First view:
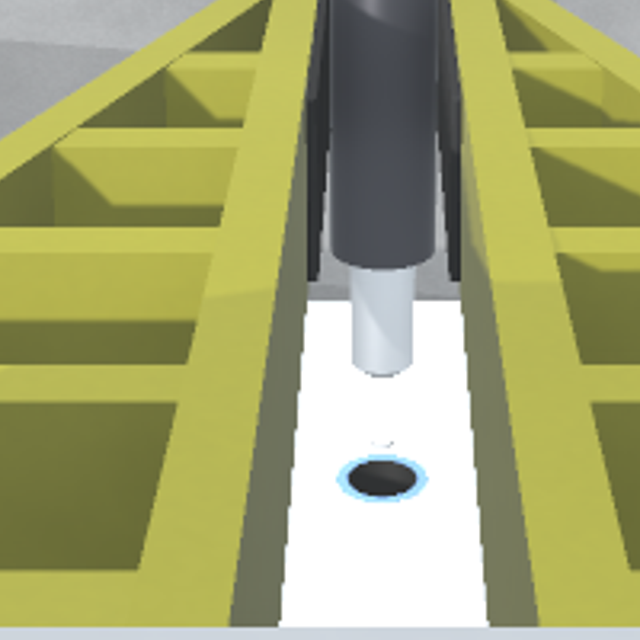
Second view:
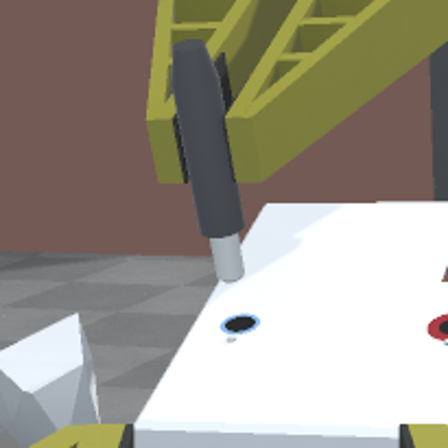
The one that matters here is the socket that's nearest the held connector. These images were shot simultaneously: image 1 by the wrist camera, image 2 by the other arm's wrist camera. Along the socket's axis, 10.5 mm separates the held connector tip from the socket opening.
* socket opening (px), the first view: (382, 478)
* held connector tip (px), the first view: (382, 367)
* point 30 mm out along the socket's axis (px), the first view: (382, 153)
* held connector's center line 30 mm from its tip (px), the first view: (384, 32)
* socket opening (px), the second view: (240, 324)
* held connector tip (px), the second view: (231, 278)
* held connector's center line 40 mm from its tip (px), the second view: (196, 86)
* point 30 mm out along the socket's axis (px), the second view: (215, 186)
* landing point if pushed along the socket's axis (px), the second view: (239, 324)
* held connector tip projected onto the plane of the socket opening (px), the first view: (382, 477)
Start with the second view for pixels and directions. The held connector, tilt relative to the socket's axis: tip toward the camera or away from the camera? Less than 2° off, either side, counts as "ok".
ok
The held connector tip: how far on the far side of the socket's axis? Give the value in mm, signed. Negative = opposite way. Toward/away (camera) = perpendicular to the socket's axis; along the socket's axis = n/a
-0.2
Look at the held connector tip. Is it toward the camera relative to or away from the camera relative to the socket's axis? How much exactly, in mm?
toward, 0.2 mm
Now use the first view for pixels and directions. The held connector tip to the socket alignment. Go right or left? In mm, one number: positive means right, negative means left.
0.0
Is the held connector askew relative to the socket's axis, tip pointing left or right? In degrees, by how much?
0°
